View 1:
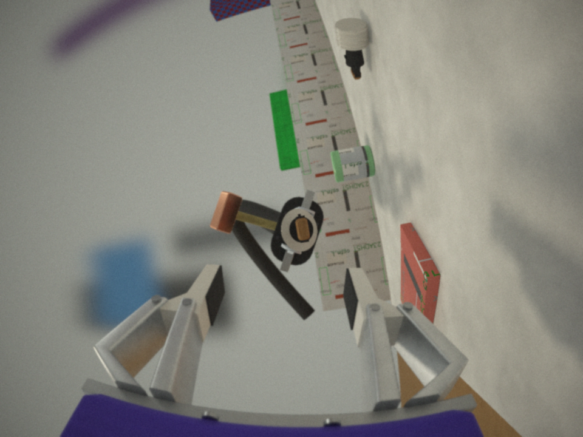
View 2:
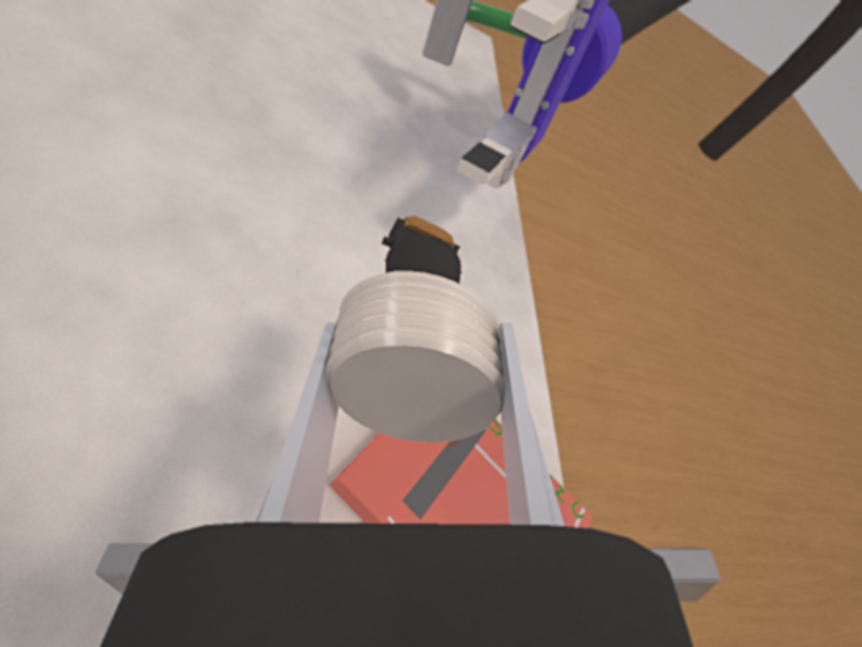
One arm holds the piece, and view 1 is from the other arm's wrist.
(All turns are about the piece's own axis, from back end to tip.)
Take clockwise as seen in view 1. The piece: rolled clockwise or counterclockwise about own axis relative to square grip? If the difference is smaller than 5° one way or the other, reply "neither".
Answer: Counterclockwise
